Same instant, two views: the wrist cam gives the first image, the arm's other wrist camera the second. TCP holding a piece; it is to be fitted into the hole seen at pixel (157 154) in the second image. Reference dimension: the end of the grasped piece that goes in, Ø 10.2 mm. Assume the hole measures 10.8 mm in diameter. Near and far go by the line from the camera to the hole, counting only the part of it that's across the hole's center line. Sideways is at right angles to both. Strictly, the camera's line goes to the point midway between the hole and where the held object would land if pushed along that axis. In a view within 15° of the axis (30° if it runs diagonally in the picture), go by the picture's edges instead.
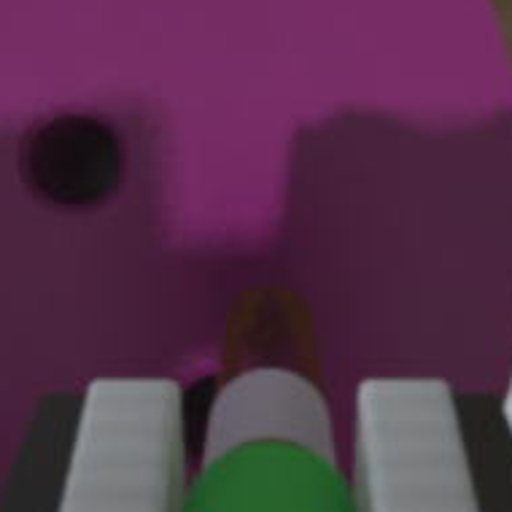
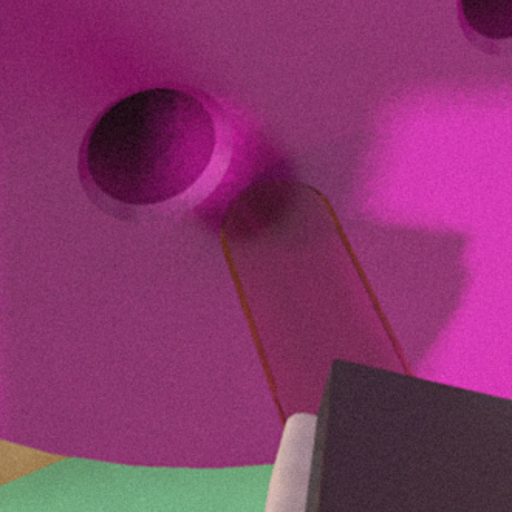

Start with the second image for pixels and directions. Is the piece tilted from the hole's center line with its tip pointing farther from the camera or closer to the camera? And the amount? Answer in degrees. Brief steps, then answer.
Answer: If it were straight, the piece would be seen about 42° from end-on
It's seen about 33° from end-on
Its back end leans 42 - 33 = 9° closer to the camera, so its tip points farther from the camera
So: 9° farther
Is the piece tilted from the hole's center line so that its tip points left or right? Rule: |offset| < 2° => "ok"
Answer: right
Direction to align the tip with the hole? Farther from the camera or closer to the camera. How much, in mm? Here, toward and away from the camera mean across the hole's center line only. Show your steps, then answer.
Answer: Tip at (276, 226), hole at (157, 154)
Gap along the axis ≈ 2.3 mm
Pushed straight in, it lands at (266, 212)
Its miss has a component of 109.2 px farther from the camera
Scale that way ≈ 9.41 px/mm
Offset = 109.2 / 9.41 = 11.6 mm
So: 11.6 mm closer
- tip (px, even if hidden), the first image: (269, 326)
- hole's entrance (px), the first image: (220, 419)
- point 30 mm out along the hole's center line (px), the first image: (212, 476)
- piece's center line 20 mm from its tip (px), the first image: (269, 385)
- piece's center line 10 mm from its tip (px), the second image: (303, 290)
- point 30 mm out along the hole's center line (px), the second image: (313, 384)
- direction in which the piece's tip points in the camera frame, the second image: [-0.30, -0.57, 0.76]
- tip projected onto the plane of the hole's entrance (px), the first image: (269, 324)
